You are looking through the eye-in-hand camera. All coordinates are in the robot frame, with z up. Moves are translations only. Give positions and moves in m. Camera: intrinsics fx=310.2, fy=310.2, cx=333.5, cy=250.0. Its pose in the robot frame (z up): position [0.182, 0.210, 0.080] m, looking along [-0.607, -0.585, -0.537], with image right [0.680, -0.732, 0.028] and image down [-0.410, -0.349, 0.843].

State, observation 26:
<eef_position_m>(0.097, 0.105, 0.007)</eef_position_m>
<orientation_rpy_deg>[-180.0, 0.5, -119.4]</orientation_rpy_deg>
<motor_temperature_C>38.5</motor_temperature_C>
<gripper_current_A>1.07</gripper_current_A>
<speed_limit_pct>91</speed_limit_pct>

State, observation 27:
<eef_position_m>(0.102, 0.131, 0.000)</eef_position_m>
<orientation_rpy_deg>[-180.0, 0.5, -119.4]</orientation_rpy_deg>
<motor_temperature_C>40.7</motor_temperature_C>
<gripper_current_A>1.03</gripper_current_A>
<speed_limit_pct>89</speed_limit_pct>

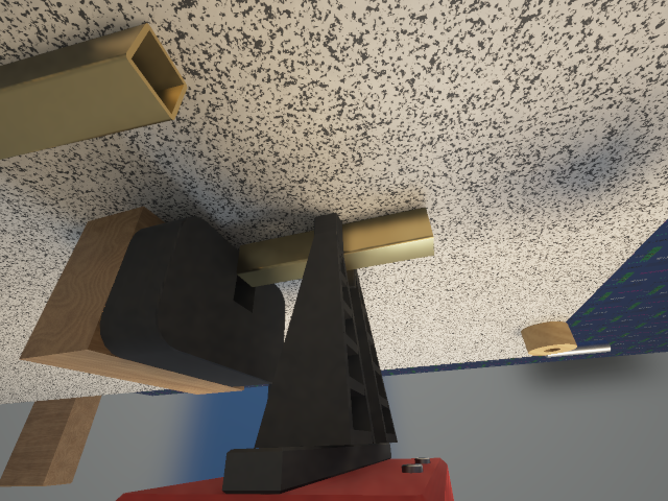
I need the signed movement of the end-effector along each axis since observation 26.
(0.005, 0.026, -0.007)

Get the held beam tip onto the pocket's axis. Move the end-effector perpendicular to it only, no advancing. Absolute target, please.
(0.101, 0.129, 0.011)
